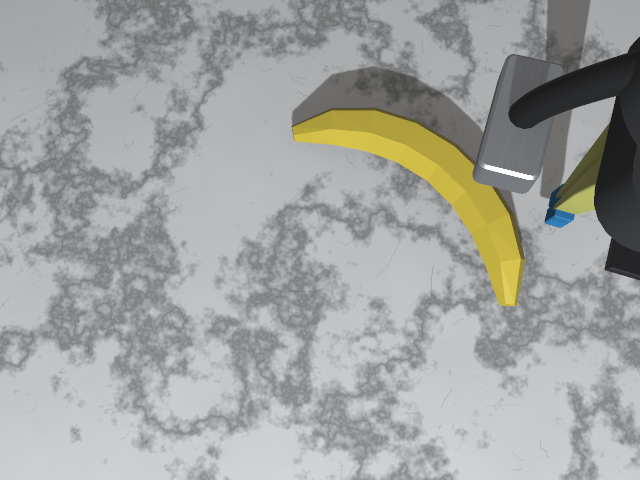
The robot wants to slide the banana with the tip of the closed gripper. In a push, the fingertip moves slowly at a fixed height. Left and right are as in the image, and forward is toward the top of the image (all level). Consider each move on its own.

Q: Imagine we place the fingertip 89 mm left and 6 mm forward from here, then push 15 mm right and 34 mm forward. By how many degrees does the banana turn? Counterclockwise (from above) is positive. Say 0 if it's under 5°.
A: -11

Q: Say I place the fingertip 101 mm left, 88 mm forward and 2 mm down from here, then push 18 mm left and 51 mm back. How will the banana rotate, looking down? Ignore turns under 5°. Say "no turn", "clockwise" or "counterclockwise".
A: counterclockwise

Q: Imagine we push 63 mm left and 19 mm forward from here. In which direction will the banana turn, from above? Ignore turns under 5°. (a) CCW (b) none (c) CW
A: c
